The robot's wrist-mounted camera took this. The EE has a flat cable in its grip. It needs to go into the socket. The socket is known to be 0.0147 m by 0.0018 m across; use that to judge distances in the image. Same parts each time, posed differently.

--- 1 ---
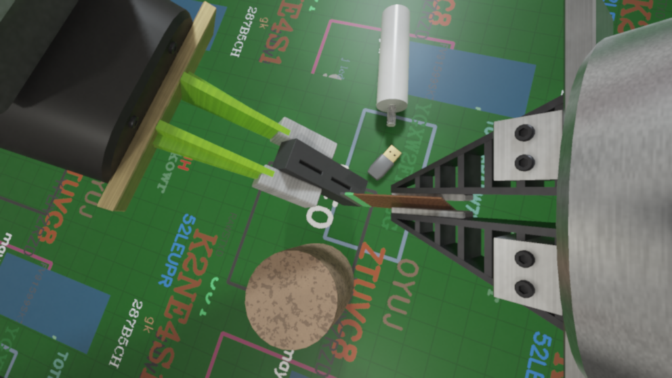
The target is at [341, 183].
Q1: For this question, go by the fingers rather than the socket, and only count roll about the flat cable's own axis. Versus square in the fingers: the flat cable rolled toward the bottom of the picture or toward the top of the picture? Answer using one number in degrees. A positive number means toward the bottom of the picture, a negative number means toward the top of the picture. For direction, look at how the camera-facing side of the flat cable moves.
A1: -27

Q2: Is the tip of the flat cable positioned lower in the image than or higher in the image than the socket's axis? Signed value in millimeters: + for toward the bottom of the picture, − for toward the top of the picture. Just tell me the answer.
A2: +8.1
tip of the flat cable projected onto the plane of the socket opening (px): [336, 198]

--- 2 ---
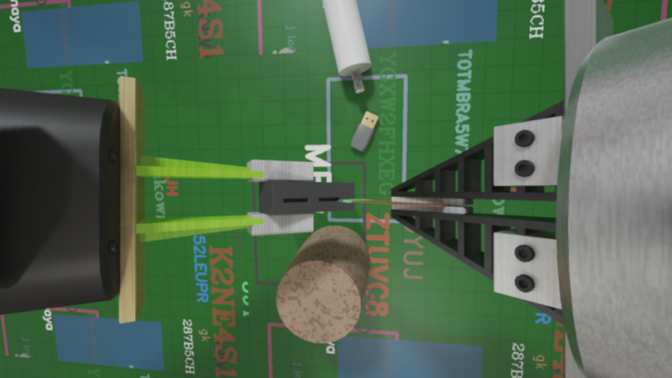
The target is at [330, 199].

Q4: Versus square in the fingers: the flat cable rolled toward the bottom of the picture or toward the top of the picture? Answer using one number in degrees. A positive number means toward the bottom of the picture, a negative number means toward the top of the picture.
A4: 0

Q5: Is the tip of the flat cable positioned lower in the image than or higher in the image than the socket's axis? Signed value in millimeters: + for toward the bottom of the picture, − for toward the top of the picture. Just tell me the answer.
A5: 0.0
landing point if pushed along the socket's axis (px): [330, 199]

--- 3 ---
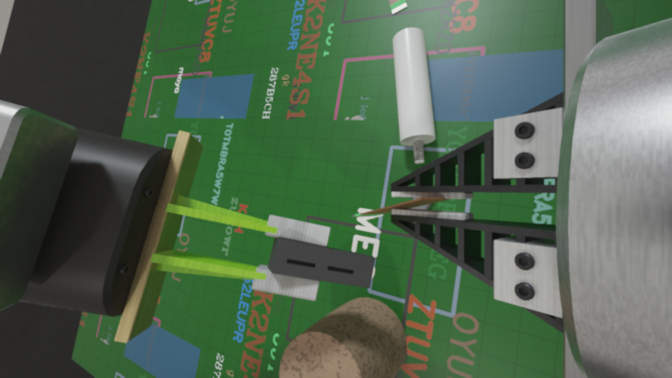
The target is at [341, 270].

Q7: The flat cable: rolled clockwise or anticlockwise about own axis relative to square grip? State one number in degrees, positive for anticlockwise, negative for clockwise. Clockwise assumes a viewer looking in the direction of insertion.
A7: +1

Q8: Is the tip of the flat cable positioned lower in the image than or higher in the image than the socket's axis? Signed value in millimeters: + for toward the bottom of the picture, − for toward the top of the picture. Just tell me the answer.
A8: -30.0
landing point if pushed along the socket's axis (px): [360, 215]
